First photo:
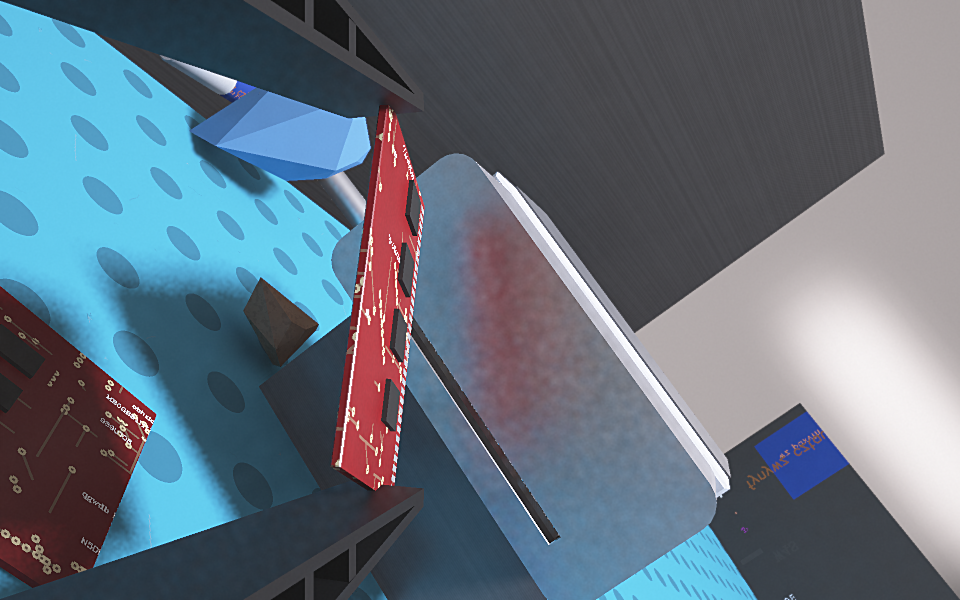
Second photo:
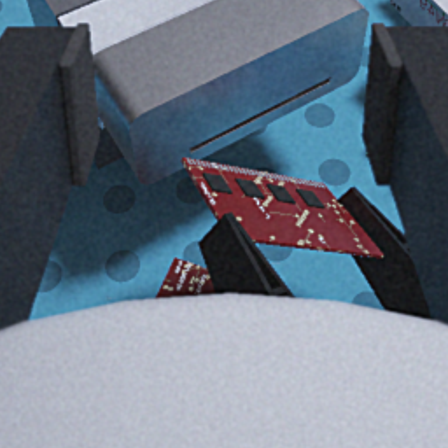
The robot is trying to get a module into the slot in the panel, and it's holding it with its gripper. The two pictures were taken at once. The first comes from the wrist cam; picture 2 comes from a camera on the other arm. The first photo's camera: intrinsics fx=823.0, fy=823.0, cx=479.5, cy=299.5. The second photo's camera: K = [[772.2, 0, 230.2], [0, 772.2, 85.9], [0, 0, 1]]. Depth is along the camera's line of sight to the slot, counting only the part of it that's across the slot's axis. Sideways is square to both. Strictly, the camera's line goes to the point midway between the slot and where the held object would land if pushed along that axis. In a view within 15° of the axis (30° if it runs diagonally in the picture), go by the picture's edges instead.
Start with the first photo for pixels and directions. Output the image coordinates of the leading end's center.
(406, 344)
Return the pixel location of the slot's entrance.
(472, 417)
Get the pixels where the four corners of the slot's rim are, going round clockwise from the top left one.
(392, 307), (401, 300), (559, 536), (549, 543)
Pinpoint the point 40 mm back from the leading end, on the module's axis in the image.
(367, 274)
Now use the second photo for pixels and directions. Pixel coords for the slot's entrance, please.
(262, 113)
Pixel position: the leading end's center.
(256, 172)
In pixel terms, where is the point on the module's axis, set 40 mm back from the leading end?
(305, 239)
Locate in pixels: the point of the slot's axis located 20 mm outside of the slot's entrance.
(290, 148)
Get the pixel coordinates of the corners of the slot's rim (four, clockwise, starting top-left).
(190, 148), (330, 77), (330, 81), (190, 152)
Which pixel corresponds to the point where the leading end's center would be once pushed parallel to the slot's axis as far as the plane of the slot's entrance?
(223, 128)
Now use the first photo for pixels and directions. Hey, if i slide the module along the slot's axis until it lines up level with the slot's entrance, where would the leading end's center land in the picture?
(440, 347)
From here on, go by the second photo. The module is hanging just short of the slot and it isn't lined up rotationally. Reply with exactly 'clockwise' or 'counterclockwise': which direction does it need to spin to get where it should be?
counterclockwise
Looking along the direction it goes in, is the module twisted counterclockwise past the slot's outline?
No.
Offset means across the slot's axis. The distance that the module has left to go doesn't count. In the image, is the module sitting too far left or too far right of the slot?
Left
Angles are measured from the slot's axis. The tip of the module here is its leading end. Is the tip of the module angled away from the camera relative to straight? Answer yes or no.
yes
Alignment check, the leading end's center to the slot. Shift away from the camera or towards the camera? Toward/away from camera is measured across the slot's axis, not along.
Away
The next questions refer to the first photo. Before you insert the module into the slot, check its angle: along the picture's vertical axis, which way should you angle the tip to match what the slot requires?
Up
